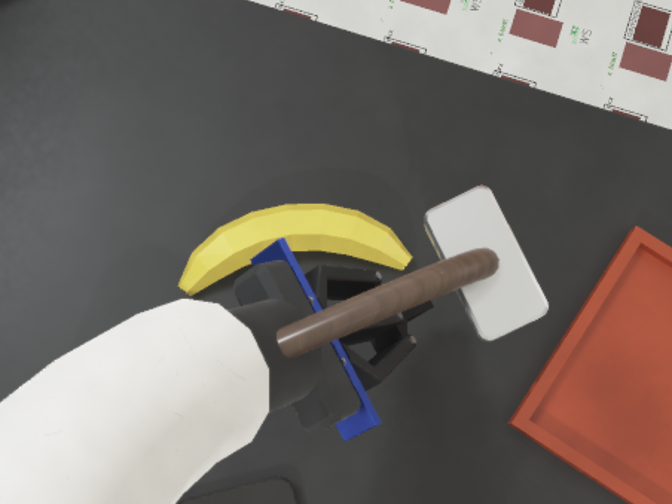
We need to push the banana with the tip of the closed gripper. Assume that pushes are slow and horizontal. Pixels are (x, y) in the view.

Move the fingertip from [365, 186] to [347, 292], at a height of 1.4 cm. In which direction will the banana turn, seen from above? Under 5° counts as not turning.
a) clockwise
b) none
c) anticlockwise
a
